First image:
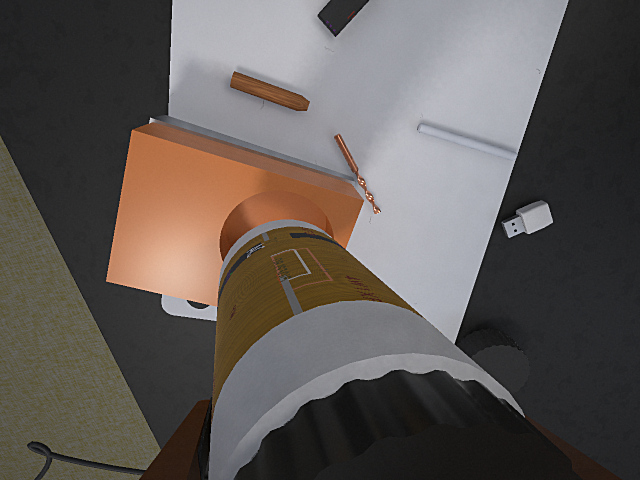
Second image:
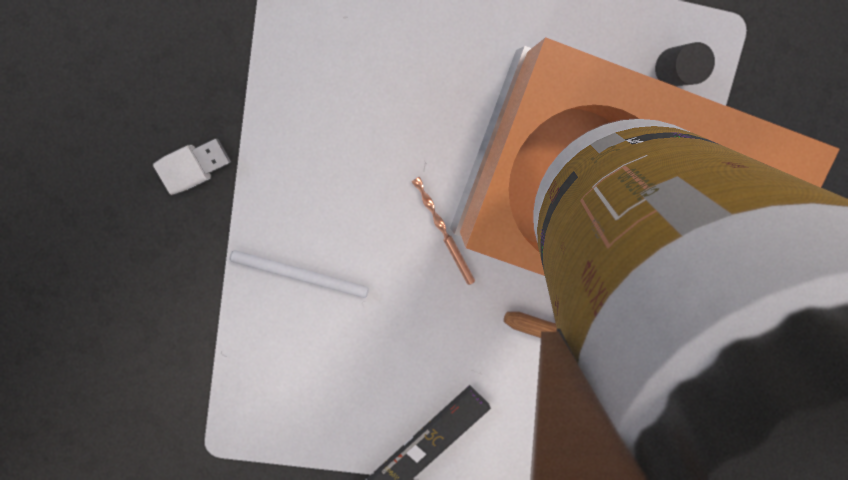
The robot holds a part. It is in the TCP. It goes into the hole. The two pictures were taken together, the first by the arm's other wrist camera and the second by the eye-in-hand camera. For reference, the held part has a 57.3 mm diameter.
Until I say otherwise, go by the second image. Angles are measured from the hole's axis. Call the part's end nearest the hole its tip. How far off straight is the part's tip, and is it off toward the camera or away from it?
3°, away from the camera

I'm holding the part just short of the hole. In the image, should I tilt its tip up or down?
Down

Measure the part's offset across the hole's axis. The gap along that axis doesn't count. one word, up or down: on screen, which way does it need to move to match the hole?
up

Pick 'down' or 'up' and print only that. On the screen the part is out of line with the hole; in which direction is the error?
down

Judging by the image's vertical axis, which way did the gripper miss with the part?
Down

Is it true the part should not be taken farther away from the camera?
No

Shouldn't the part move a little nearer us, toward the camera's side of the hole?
No

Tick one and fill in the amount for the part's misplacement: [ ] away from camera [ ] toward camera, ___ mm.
Toward camera, 1.5 mm
